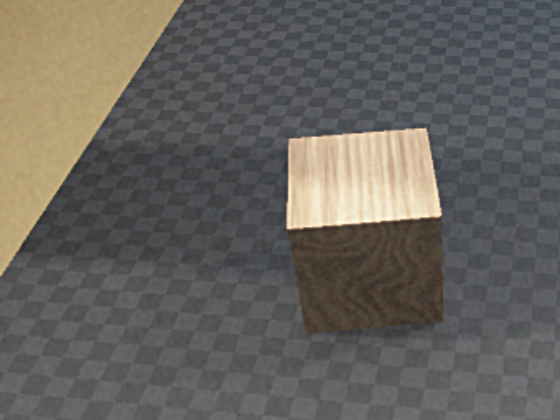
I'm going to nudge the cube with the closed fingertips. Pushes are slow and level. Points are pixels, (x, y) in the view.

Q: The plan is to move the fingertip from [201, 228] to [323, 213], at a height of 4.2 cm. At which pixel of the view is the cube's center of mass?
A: [366, 230]

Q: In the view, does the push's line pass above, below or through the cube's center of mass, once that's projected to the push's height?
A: Below it

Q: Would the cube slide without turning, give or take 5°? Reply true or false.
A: false
